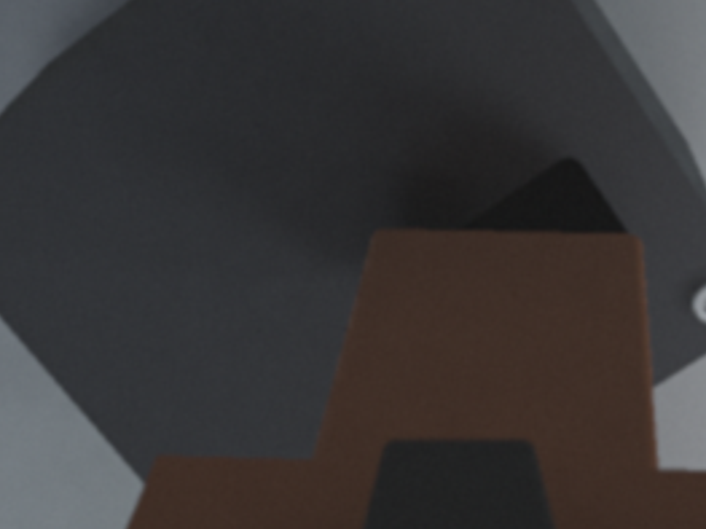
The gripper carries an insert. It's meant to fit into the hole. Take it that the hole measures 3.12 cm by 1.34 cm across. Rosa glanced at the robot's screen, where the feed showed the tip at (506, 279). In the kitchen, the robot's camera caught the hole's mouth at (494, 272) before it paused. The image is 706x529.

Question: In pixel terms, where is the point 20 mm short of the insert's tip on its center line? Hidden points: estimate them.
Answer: (499, 355)
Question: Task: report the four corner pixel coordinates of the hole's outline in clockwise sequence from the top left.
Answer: (354, 300), (573, 150), (636, 243), (420, 386)
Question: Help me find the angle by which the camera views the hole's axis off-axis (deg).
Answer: 18 deg
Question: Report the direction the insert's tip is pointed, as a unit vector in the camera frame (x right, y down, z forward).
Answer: [0.06, -0.52, 0.85]
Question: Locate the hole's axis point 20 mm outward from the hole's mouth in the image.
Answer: (497, 330)
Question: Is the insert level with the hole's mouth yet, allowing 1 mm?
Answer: no
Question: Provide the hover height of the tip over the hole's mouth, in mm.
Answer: 9.1 mm
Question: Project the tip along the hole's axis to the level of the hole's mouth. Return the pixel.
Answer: (504, 254)
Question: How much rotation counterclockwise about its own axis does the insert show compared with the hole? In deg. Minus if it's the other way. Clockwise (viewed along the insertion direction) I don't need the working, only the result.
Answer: -35
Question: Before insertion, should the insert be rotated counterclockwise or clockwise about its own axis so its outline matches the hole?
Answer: counterclockwise
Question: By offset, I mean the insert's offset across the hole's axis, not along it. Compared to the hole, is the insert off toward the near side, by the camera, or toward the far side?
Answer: Toward the near side, 2.1 mm.
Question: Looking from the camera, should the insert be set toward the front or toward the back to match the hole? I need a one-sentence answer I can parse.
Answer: It should be set toward the back.
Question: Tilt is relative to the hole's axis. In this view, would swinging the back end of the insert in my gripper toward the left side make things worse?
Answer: Yes
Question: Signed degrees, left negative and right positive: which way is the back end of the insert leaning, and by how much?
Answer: -4°
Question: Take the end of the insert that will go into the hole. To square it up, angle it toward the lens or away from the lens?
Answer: Away from the lens
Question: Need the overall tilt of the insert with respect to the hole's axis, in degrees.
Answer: 5 deg
